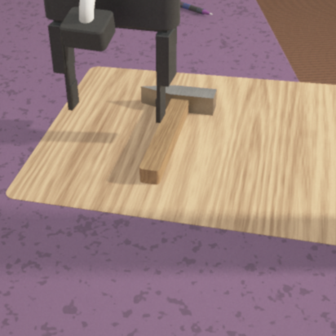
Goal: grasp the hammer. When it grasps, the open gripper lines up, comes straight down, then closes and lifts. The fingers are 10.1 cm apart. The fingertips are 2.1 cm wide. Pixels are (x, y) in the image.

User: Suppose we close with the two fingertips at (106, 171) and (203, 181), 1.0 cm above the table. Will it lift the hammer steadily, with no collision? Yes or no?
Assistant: No
